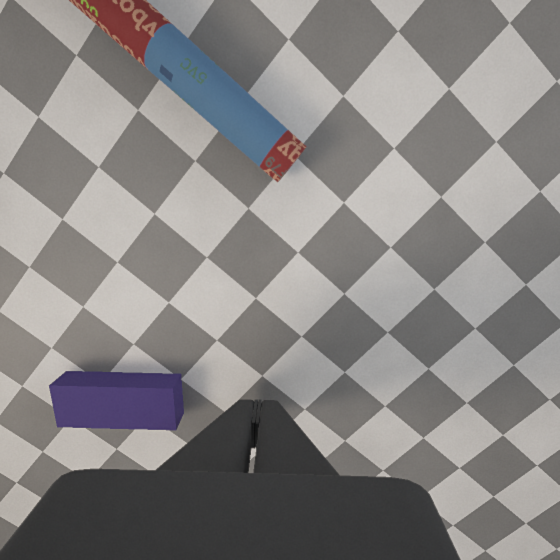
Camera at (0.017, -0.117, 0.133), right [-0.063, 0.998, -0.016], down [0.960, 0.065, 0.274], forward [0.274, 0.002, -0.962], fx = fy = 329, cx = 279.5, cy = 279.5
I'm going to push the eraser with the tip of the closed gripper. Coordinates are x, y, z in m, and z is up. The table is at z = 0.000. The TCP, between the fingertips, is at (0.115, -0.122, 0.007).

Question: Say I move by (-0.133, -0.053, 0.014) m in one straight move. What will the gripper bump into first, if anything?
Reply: Nothing
